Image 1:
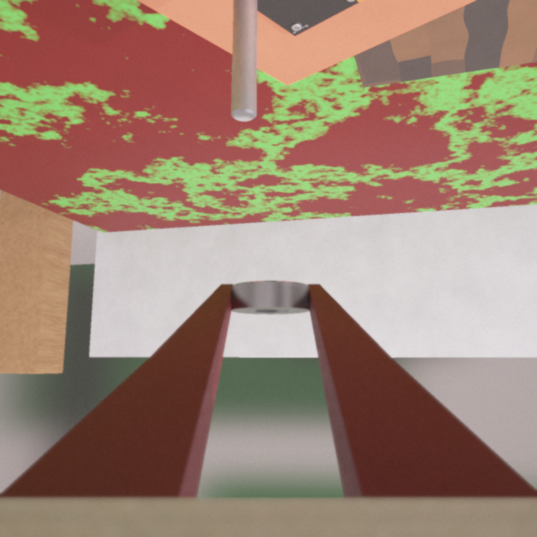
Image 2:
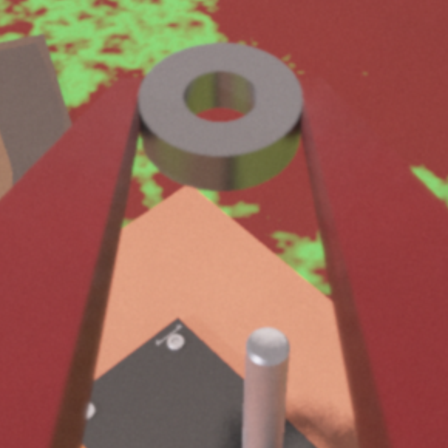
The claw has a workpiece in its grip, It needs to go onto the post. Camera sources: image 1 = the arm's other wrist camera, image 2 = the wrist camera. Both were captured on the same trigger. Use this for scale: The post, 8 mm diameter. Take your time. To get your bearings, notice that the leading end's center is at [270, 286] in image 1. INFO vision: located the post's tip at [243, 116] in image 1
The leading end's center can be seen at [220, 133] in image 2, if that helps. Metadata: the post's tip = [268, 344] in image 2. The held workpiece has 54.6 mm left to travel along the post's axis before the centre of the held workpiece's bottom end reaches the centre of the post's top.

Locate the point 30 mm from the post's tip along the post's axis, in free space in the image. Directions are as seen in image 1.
[242, 207]
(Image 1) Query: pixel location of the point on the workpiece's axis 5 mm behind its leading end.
[270, 302]
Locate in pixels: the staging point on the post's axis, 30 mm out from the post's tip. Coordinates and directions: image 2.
[273, 235]
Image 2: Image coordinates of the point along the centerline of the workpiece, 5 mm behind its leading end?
[220, 108]
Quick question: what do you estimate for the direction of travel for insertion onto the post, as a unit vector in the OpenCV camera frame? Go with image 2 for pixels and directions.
[0.00, 0.76, 0.65]
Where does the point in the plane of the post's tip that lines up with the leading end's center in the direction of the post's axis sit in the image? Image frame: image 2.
[219, 350]
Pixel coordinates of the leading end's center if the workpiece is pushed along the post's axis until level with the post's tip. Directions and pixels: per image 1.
[271, 114]
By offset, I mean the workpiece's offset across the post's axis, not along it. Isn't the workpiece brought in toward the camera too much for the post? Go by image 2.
Yes
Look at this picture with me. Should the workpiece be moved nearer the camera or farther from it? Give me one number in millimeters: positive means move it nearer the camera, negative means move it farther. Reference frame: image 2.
-1.6 mm
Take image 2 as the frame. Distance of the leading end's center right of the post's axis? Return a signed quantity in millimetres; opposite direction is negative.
-8.6
